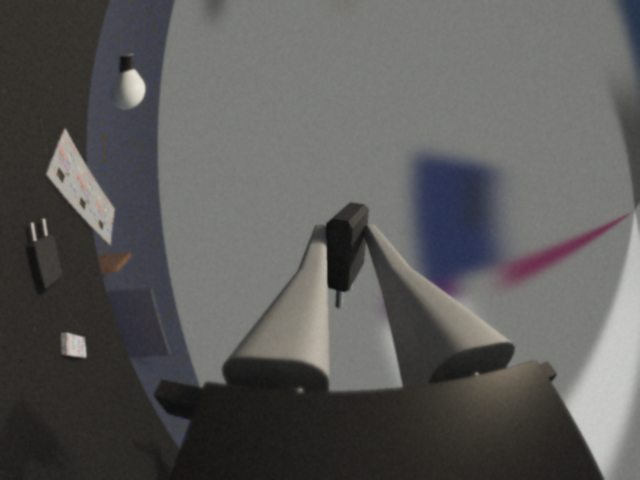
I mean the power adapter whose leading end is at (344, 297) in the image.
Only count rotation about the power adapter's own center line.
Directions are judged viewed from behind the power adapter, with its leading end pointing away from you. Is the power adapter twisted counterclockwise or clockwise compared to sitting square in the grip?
Clockwise

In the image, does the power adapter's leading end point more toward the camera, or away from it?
Away
